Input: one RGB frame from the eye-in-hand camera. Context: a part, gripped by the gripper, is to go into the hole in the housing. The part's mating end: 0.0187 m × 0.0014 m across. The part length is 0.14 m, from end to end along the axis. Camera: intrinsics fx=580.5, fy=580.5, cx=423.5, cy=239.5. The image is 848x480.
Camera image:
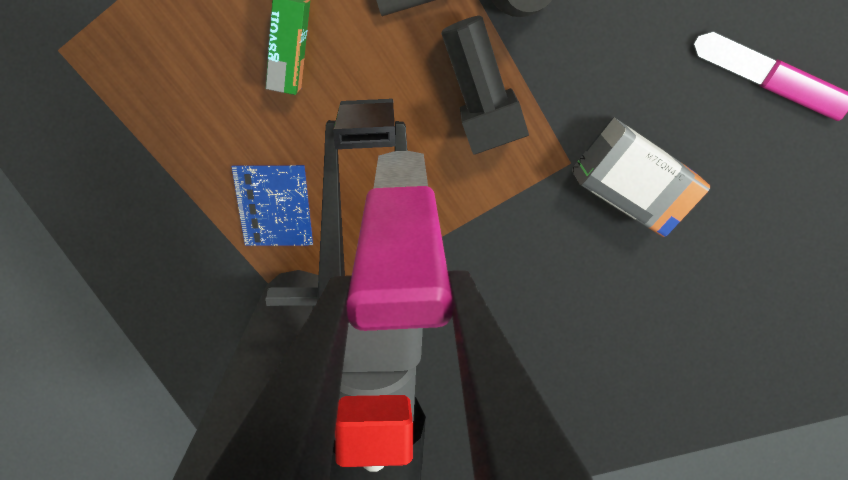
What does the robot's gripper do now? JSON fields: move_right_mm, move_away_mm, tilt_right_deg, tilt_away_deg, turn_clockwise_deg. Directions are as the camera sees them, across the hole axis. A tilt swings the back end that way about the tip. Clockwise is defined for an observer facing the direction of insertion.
{"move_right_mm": -15.6, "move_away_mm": -3.9, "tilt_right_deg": 2, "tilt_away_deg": 6, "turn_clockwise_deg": 0}
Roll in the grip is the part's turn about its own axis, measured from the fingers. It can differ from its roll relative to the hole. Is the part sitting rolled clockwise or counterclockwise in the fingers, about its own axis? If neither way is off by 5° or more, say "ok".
ok
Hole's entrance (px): (364, 137)
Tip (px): (401, 151)
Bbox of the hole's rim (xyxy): [341, 133, 388, 142]
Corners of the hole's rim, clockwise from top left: (341, 136), (387, 133), (388, 139), (341, 142)
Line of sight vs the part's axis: 13.6°
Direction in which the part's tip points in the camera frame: [-0.03, -0.38, 0.92]
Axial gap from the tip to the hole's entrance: 6.3 mm
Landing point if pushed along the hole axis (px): (400, 147)
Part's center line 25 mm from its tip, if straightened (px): (402, 173)
